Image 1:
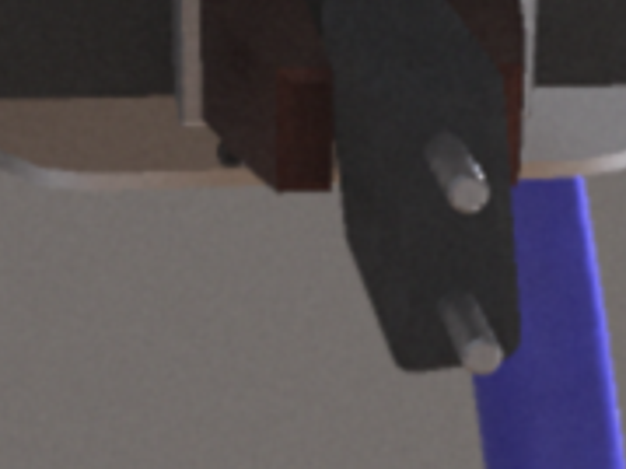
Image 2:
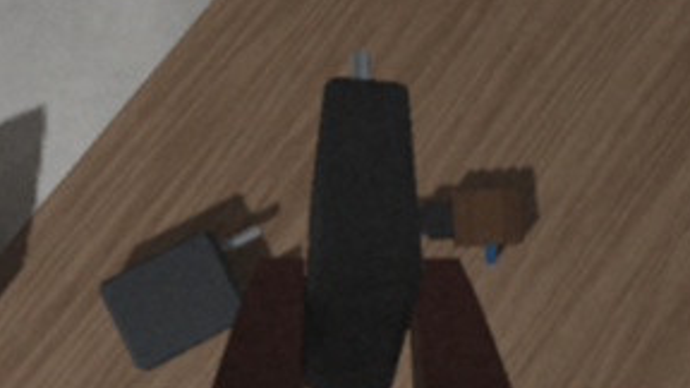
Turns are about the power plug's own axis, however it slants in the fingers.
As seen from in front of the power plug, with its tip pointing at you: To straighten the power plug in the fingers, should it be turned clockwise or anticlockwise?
Clockwise
